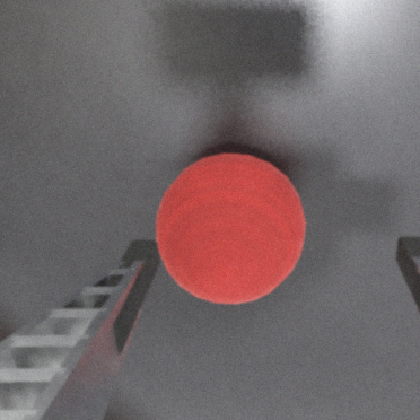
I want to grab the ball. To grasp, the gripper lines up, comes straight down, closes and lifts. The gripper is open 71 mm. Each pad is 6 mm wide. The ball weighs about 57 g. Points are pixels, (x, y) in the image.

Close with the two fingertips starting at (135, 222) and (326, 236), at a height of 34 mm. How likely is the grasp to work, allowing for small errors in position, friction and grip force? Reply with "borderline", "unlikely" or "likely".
likely
